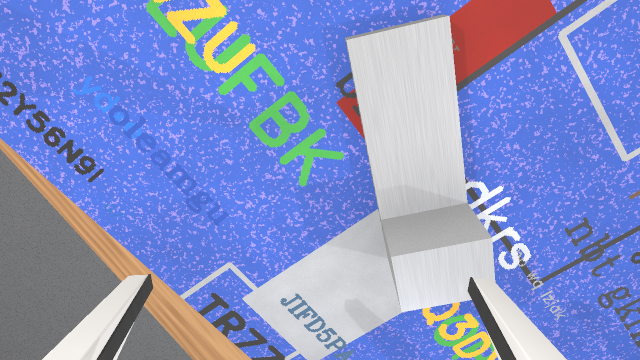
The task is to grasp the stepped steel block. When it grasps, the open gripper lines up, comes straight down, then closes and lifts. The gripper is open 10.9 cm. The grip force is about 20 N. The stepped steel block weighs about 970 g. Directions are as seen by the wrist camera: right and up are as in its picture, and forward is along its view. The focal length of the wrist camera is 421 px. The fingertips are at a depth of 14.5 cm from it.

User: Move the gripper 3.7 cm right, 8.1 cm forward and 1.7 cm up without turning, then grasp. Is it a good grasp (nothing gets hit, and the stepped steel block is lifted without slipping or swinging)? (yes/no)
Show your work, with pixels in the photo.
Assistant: Open fingertips: [280, 212] and [483, 215]
Their height above the table: 1.3 cm
Way in: clear.
The fingers overlap it by 3.4 cm from their tips.
Width at the pads: 4.6 cm
Once gripped, the pads press on it head-on.
Weight: about 970 g
Center of mass: [423, 199], 1.2 cm horizontally from the middle of where it's gripped
The pads can hold that.
Answer: yes
